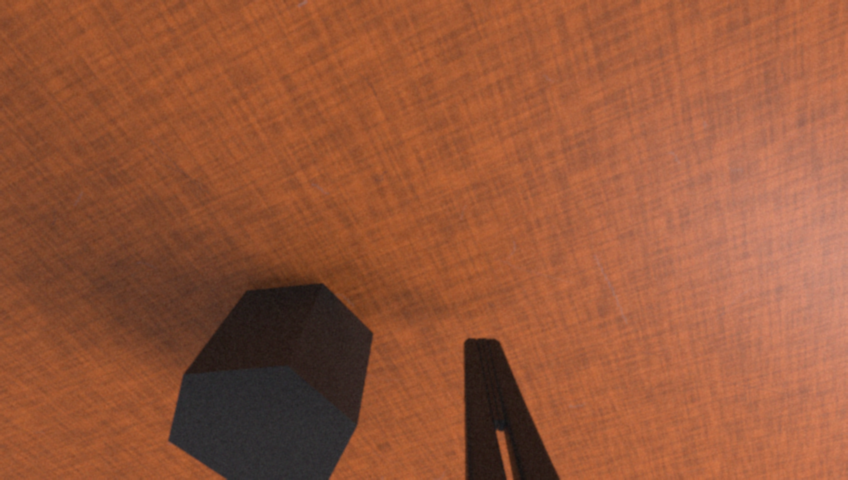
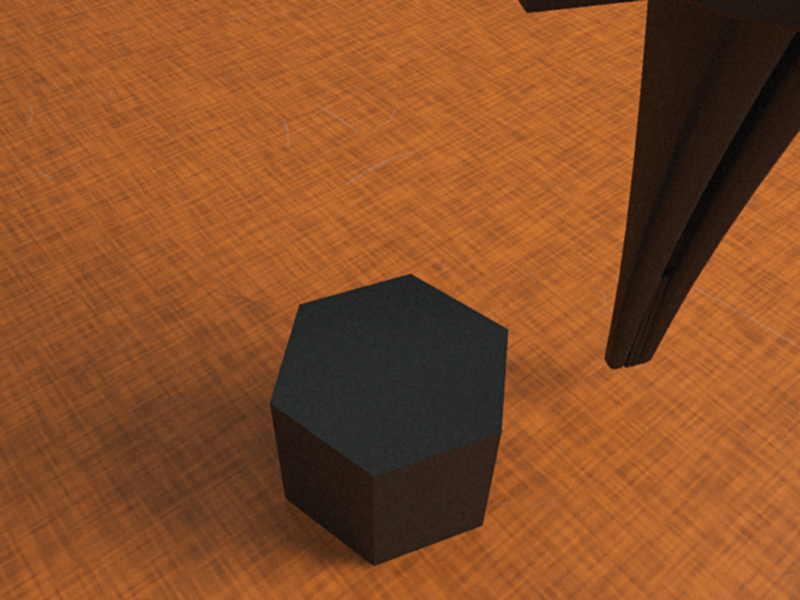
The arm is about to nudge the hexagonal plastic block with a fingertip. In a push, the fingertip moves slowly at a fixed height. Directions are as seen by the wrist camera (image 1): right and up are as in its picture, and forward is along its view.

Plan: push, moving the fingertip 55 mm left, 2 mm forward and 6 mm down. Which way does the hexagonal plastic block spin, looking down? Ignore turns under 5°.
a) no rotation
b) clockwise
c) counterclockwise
a
